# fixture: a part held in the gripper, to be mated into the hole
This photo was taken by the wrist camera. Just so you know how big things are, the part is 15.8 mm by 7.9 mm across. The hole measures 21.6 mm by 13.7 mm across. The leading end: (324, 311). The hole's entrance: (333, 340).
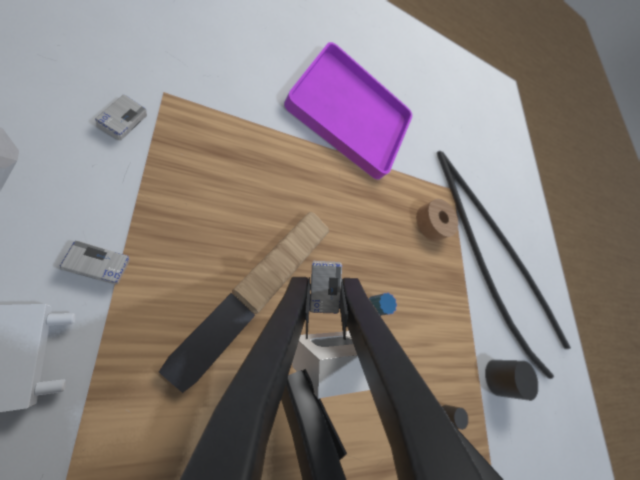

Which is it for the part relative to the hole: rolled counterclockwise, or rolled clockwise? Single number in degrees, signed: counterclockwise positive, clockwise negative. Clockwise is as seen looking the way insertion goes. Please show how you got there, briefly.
Across its leading end, its midline runs from (311, 310) to (337, 311)
Matched to the hole, that would run from (311, 312) to (335, 309)
So it's rolled about 22° clockwise
Final answer: -22
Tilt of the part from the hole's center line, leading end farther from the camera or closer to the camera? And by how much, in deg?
farther, 9 degrees
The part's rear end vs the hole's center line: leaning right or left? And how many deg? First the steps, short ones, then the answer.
Leading end at (324, 311)
20 mm back along its center line: (326, 275)
If it were straight, that would be at (325, 273)
The difference has a component of 0.8 px right
At about 1.87 px/mm, that's 0.8 / 1.87 = 0.4 mm
Its rear end leans asin(0.4 / 20) = 1° that way, so its leading end points left
Final answer: right, 1 degree
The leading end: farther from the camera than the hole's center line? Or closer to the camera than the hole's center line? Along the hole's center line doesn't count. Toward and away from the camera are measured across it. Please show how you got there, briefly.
Leading end at (324, 311), hole at (333, 340)
Gap along the axis ≈ 12.1 mm
Pushed straight in, it lands at (323, 333)
Its miss has a component of 6.7 px farther from the camera
Scale that way ≈ 0.57 px/mm
Offset = 6.7 / 0.57 = 11.8 mm
Final answer: farther
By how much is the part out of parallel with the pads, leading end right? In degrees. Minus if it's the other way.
-2
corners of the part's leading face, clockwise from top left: (311, 308), (336, 309), (337, 313), (310, 312)
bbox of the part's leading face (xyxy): [310, 308, 337, 313]
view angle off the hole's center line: 73 degrees
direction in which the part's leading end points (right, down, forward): [-0.05, 0.99, 0.14]
